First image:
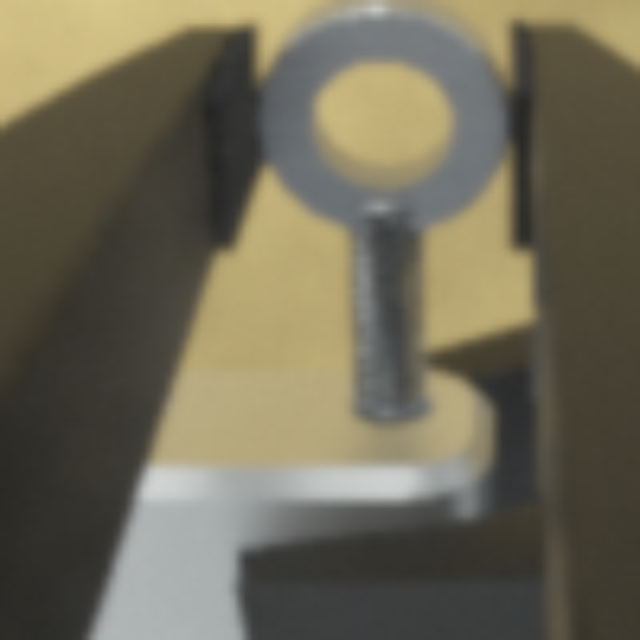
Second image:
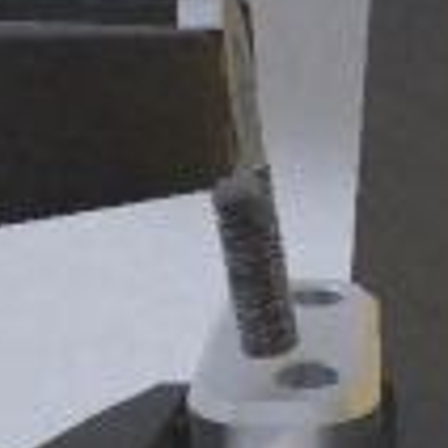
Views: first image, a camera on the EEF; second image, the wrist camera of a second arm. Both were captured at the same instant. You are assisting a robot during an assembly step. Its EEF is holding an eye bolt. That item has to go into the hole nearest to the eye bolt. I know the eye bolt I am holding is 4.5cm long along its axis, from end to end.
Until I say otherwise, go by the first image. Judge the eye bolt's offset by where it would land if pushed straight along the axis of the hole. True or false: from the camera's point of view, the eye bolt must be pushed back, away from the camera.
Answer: True
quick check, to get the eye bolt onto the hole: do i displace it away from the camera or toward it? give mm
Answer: away from the camera, 5 mm
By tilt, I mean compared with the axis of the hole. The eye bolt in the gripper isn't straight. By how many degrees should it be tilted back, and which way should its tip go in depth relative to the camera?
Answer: 7°, tip toward the camera
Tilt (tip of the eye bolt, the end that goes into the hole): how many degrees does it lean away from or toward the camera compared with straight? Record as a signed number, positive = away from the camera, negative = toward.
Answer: 7°
